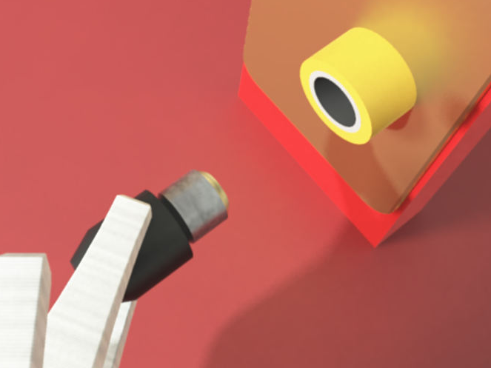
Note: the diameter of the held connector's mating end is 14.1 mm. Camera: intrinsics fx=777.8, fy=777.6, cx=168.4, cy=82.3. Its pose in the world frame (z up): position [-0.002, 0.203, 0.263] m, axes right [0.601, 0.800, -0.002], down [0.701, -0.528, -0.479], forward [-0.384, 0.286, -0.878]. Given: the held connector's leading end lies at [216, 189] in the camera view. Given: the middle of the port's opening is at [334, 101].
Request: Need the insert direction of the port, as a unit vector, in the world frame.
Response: [0.00, 1.00, 0.00]
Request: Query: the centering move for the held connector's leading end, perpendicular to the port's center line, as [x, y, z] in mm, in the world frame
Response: [0.1, 0.0, 1.5]
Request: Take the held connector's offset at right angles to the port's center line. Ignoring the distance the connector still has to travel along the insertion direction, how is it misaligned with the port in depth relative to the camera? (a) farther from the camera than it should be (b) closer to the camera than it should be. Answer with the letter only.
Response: a
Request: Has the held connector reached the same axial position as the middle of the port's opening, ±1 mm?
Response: no
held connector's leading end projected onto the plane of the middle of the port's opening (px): [333, 104]
